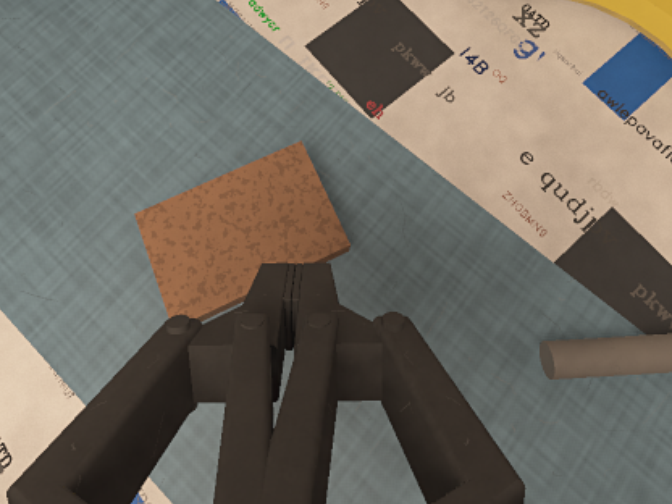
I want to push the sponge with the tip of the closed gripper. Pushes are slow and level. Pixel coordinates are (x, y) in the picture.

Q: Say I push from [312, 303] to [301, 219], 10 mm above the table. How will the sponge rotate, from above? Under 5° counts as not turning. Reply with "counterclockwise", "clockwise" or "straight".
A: counterclockwise
